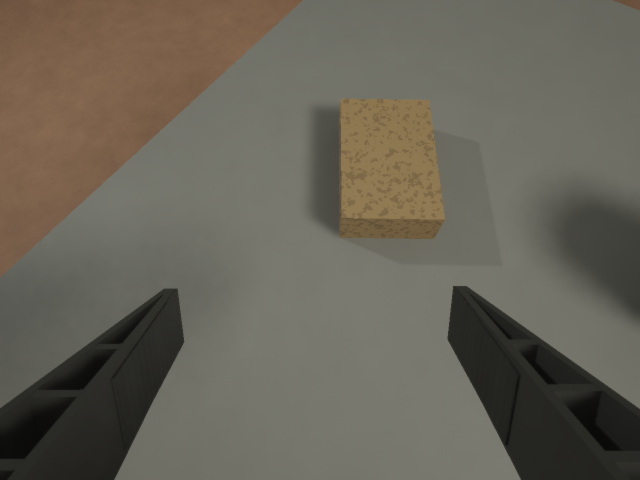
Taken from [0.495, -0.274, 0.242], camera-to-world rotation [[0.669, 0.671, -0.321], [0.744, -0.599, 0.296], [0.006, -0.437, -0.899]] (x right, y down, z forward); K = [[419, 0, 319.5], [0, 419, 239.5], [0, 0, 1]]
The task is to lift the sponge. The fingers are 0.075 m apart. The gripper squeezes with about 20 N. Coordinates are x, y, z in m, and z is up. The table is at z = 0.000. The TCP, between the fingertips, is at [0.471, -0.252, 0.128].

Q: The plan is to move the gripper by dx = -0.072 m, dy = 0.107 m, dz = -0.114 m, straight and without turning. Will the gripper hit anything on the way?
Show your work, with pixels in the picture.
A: Path of the gripper's tip: [316, 314] to [364, 175]
Height above the table: 0.128 m to 0.015 m
After 0.146 m, a finger hits the sponge at [424, 198].
Answer: Yes.

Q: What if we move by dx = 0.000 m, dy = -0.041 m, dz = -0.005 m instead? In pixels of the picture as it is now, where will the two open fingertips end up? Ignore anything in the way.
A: [52, 425] and [341, 422]

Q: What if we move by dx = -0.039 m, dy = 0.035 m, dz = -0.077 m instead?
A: [240, 255] and [391, 254]
